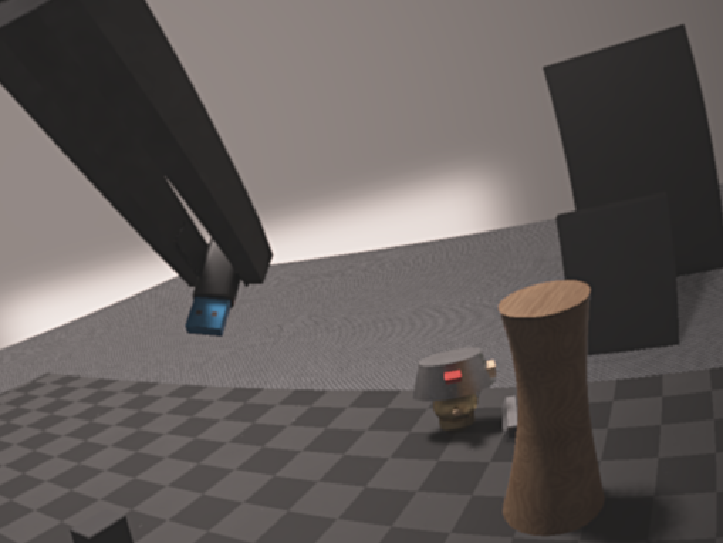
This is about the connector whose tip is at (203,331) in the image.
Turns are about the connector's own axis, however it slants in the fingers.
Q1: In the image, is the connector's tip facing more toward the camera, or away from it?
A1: toward
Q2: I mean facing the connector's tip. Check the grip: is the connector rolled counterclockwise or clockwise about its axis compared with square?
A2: clockwise
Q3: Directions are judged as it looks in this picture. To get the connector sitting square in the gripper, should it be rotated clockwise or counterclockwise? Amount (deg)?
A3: 18° counterclockwise
